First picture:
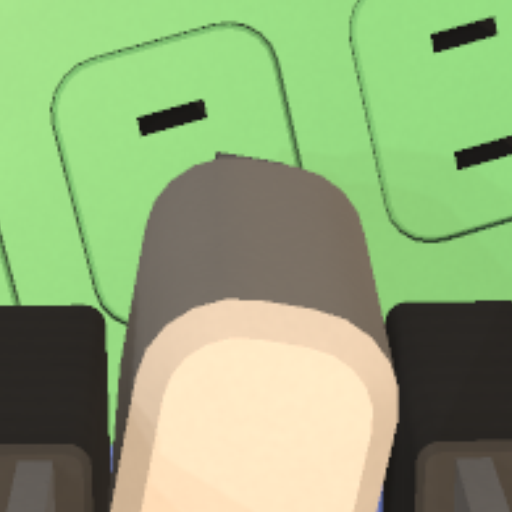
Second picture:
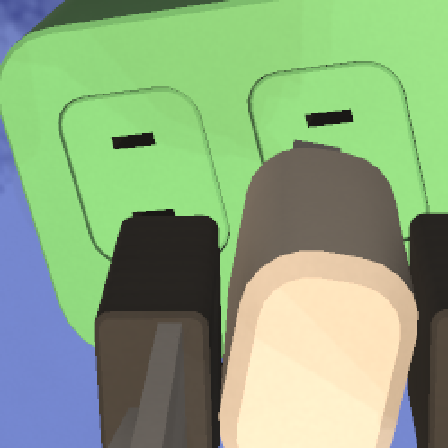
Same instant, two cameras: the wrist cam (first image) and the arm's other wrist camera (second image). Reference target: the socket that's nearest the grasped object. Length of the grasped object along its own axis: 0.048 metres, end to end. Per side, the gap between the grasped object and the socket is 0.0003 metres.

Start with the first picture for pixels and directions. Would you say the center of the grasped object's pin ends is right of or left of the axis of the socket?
right
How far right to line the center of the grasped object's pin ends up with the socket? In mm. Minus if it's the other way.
-2
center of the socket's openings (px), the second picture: [338, 158]
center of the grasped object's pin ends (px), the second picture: [307, 190]
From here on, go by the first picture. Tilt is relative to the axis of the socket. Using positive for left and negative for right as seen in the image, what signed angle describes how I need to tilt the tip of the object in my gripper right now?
13°
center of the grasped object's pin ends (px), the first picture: [236, 226]
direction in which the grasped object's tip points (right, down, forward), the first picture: [0.03, -0.28, 0.96]
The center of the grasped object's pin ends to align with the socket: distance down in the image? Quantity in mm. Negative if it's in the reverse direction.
-1
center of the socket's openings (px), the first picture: [186, 177]
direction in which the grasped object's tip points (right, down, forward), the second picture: [0.03, -0.28, 0.96]
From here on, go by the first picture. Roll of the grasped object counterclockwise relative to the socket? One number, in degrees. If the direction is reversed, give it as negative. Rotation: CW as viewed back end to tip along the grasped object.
-23
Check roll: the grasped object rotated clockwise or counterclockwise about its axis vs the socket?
clockwise
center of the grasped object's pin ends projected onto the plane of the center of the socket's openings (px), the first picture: [204, 186]
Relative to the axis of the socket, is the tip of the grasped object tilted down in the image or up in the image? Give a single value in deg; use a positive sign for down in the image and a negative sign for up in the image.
-4
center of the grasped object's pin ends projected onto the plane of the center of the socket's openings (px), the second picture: [325, 150]
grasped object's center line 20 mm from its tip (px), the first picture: [240, 319]
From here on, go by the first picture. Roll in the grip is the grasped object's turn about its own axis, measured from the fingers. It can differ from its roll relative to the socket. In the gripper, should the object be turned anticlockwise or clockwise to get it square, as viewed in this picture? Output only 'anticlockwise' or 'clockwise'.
anticlockwise
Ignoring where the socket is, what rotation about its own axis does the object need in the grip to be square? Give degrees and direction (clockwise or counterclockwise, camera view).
11° counterclockwise
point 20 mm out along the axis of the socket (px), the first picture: [236, 241]
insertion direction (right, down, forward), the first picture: [-0.19, -0.21, 0.96]
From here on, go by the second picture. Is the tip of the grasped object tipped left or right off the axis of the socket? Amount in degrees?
left, 11°
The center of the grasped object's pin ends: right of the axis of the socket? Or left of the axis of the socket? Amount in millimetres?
left, 2 mm
